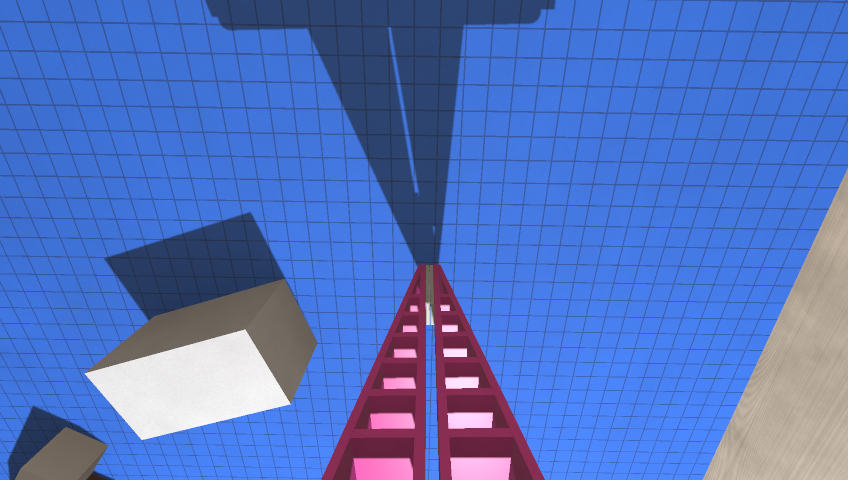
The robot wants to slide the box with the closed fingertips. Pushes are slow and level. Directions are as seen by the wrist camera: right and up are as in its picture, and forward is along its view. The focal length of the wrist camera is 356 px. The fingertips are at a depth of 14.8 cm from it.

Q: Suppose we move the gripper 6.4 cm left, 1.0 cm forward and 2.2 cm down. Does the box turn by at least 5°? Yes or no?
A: No
